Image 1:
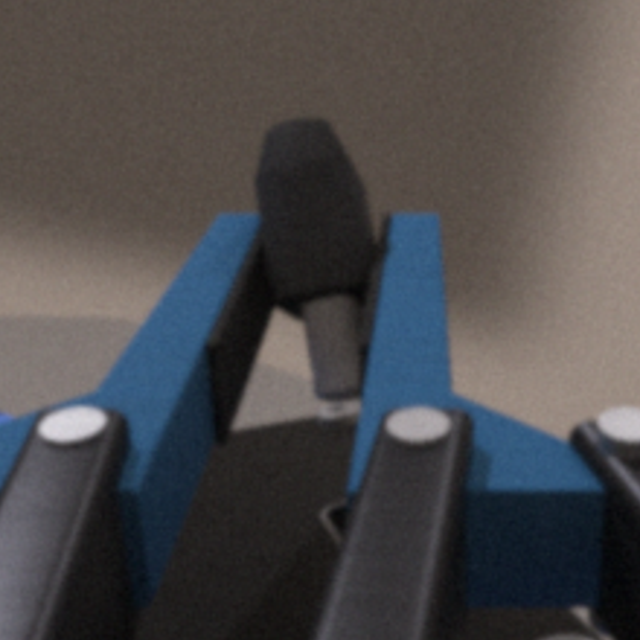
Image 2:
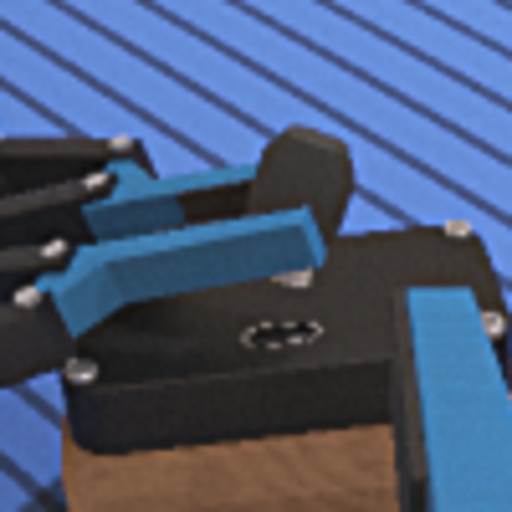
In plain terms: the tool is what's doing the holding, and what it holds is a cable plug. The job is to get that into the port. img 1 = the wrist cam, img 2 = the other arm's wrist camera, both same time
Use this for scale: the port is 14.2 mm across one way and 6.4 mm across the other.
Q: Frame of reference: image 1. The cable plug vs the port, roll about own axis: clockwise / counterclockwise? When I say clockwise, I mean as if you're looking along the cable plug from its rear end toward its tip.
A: clockwise
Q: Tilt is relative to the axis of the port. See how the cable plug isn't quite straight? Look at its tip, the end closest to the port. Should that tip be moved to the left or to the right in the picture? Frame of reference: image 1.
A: Left
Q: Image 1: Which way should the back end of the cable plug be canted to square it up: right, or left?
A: It should be canted right.
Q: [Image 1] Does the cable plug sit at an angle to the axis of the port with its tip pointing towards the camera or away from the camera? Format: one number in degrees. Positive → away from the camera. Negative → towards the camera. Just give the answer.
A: -20
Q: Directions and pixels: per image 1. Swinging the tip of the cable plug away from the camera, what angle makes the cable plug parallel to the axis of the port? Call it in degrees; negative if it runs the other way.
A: 20
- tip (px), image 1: (349, 396)
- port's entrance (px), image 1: (362, 523)
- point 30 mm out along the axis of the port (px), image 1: (333, 255)
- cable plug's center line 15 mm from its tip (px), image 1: (325, 263)
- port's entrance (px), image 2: (281, 334)
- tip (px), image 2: (276, 272)
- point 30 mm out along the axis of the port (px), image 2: (267, 202)
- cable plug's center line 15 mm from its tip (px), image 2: (296, 206)
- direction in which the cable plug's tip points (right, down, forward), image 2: [-0.28, 0.81, 0.51]
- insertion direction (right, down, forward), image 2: [0.07, 0.83, 0.56]
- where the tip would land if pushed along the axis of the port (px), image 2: (282, 334)
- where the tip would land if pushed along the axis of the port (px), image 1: (362, 522)
